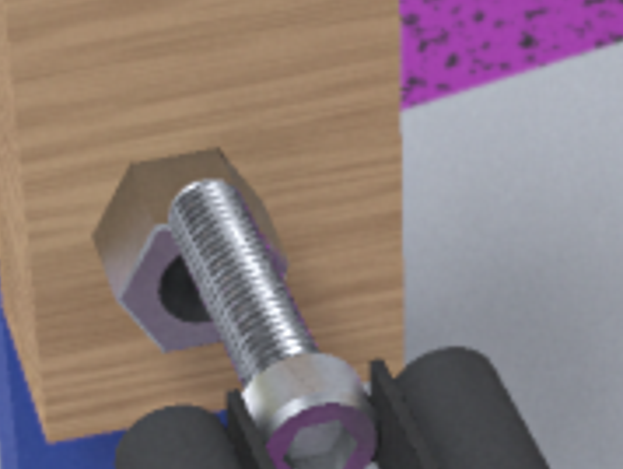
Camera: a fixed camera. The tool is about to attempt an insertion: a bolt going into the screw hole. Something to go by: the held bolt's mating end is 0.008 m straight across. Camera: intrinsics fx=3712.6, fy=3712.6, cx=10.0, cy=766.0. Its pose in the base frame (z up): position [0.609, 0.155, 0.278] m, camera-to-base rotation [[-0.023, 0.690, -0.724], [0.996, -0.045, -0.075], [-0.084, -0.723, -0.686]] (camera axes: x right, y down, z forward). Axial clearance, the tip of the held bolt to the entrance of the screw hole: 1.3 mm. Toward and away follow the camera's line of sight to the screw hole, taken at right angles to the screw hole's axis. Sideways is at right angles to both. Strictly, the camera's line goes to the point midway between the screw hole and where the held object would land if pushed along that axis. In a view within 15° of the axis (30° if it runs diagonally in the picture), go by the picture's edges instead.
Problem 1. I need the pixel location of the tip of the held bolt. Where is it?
(204, 210)

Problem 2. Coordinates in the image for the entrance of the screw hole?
(204, 284)

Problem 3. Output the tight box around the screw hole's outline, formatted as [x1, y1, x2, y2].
[158, 244, 249, 322]

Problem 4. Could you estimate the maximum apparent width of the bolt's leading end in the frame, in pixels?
78

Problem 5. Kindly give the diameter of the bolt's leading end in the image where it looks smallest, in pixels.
61

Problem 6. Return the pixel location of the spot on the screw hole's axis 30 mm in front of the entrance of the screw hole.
(276, 463)

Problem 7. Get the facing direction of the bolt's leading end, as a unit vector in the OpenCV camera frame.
[-0.23, -0.66, 0.72]

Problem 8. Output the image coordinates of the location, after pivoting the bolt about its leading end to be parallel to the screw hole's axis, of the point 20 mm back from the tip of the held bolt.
(253, 326)

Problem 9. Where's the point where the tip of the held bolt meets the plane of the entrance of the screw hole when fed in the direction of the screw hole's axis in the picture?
(201, 202)

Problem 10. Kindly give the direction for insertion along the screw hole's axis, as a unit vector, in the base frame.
[-0.98, -0.22, 0.00]

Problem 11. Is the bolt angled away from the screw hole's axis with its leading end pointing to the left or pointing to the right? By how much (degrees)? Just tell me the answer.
2° left

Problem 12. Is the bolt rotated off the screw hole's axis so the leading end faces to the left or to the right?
Left

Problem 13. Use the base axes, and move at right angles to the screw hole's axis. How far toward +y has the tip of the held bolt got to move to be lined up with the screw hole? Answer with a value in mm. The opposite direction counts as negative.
-0.2

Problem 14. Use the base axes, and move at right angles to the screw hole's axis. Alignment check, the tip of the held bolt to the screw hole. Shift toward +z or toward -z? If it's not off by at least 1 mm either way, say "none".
-z

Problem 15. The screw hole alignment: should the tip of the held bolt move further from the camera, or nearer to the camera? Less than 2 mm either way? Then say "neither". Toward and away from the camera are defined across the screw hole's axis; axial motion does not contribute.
Further

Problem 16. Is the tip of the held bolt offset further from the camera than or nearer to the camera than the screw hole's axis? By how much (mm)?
9.5 mm nearer

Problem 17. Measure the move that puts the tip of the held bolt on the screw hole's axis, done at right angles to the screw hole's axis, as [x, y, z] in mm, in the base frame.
[0.1, -0.2, -9.9]
